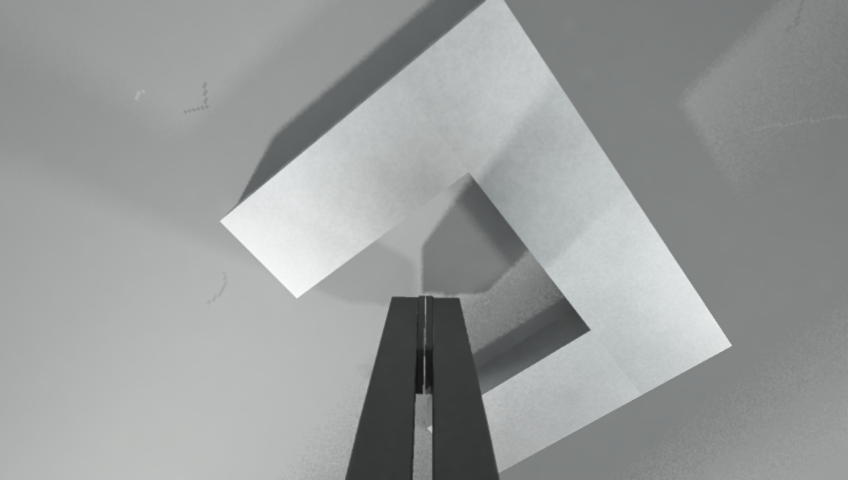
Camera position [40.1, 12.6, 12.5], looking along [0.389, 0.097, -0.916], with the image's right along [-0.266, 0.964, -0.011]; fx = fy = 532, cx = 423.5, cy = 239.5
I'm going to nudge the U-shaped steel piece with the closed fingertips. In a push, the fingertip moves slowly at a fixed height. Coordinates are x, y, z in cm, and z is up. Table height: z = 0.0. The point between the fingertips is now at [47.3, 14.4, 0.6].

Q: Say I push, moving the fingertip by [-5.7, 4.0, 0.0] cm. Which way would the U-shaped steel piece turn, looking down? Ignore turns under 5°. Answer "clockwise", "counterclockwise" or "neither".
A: neither
